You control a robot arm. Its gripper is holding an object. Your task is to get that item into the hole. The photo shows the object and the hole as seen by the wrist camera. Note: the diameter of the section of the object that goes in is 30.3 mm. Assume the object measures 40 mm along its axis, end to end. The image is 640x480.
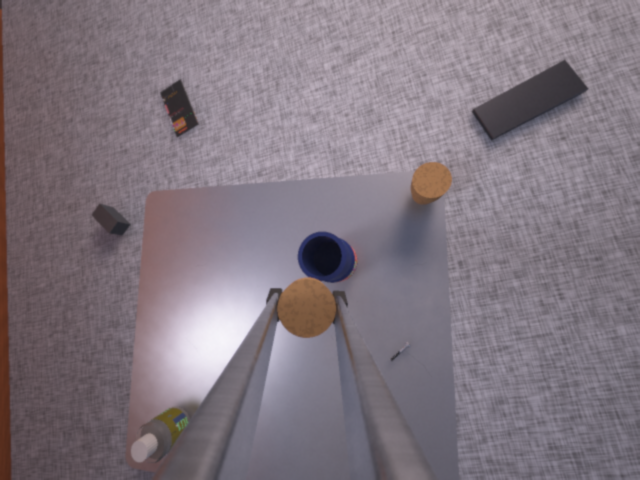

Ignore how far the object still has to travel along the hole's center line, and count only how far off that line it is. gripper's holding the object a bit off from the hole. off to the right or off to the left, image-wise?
to the left
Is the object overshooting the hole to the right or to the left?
left
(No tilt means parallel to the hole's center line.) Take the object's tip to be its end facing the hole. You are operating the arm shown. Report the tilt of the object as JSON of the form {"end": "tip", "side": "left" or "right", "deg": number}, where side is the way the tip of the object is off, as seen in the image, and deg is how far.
{"end": "tip", "side": "left", "deg": 14}
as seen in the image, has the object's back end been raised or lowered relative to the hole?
it's been lowered.
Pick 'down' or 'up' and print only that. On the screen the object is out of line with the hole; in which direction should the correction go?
up
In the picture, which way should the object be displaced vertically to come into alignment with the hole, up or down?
Up
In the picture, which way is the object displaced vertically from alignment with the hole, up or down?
Down
